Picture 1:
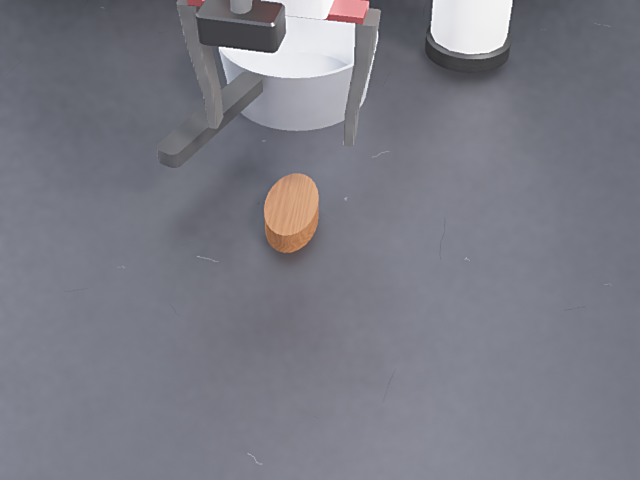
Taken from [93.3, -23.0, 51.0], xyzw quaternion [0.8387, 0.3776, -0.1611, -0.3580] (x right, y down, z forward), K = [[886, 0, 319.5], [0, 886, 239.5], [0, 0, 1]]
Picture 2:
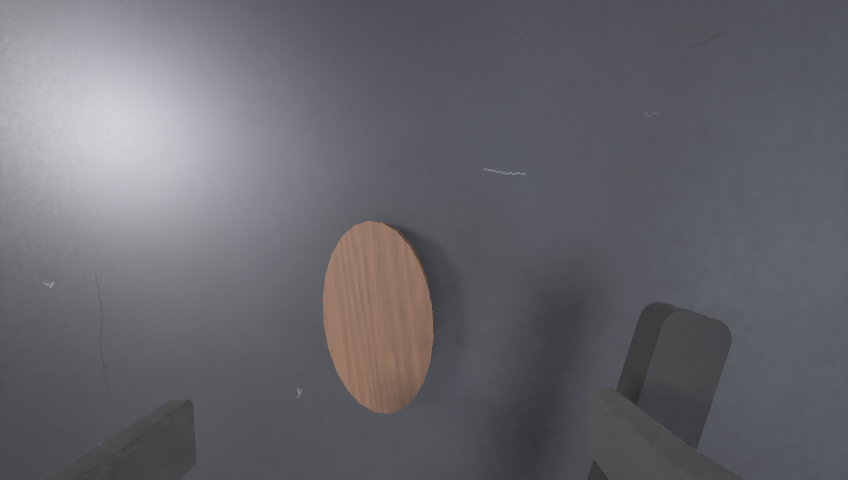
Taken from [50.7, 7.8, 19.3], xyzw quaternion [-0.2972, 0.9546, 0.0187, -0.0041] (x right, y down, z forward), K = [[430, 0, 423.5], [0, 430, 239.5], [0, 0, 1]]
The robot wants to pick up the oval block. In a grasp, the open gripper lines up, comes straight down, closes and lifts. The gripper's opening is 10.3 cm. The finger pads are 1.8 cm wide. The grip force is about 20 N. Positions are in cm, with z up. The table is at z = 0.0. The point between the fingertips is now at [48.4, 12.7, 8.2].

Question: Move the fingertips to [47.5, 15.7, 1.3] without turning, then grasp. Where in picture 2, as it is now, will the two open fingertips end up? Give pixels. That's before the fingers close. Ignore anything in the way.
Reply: [261, 421] and [503, 415]

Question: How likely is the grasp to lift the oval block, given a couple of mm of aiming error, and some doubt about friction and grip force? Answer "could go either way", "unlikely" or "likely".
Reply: unlikely
